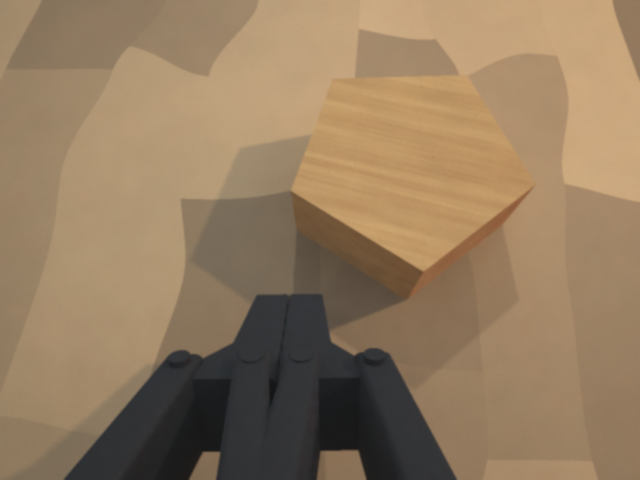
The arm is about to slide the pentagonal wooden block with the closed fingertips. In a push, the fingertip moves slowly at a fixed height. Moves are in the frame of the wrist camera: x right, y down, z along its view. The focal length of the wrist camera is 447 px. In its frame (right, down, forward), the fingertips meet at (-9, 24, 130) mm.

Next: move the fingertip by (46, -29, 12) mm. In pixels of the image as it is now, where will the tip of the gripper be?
(438, 223)

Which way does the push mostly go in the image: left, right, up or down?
right

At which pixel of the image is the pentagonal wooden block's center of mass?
(402, 178)

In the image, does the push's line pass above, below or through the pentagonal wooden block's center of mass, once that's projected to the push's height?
Below it

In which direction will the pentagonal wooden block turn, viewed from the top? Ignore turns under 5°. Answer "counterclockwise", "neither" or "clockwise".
counterclockwise

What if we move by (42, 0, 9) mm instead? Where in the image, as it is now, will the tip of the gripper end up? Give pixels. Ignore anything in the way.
(427, 317)

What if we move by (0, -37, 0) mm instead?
(290, 196)

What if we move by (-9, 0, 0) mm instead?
(258, 322)

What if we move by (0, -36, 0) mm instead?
(290, 198)
